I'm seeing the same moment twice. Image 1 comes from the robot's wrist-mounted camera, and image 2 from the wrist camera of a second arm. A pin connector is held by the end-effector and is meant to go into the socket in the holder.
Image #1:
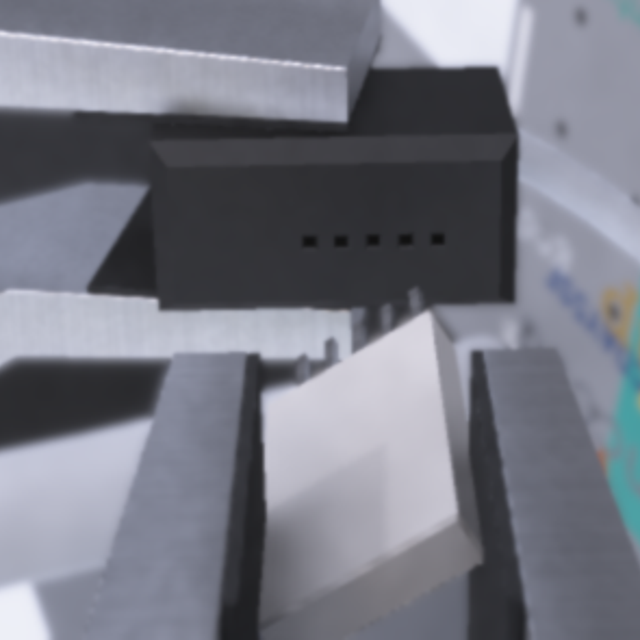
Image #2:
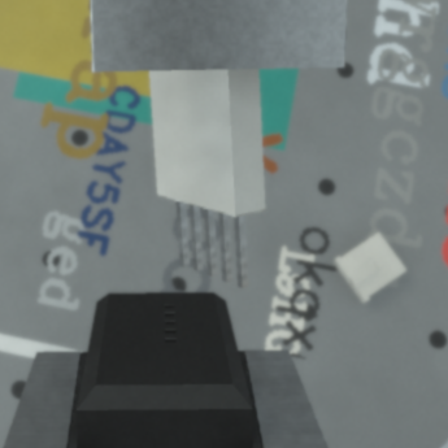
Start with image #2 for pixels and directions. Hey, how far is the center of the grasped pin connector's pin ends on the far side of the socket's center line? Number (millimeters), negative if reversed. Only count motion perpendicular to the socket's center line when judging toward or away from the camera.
-1.1
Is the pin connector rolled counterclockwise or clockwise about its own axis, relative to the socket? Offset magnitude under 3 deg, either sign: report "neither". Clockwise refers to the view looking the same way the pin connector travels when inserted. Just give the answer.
Counterclockwise
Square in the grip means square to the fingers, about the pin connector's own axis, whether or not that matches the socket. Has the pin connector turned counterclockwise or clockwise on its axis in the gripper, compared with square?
Counterclockwise
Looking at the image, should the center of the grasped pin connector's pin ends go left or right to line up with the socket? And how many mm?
Left, 4.4 mm
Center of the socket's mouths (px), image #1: (374, 241)
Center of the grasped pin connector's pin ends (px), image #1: (359, 325)
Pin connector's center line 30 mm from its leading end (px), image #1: (369, 568)
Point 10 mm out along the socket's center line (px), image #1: (378, 305)
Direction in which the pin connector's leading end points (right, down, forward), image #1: [0.00, -0.26, 0.97]
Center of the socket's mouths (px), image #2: (170, 322)
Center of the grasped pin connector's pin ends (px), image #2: (212, 275)
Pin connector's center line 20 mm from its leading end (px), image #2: (201, 78)
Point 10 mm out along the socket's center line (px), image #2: (169, 228)
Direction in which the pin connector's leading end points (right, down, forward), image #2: [0.07, 0.99, 0.16]
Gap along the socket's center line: 5.4 mm
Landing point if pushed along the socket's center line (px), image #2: (212, 326)
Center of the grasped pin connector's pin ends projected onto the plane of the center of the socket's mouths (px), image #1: (358, 291)
